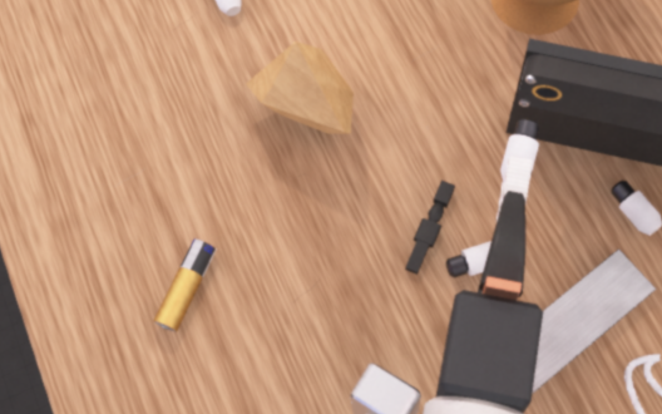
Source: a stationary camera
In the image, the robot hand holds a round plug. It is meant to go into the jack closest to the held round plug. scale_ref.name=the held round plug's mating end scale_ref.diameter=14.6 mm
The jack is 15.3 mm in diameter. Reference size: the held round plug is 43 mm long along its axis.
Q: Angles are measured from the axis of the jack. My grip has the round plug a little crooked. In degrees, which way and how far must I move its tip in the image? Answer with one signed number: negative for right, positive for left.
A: 3°
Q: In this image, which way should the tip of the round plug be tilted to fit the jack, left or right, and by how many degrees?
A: Left, 3 degrees
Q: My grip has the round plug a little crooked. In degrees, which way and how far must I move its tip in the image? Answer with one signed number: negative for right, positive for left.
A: 3°
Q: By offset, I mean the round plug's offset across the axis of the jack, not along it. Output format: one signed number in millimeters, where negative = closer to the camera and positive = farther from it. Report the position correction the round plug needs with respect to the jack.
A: 9
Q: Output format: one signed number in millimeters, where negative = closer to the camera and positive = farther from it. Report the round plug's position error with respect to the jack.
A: -9
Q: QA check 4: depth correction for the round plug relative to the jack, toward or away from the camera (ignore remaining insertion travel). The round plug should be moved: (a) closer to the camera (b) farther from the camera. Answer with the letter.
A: b
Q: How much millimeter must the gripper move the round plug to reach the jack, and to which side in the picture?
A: 8 mm to the right
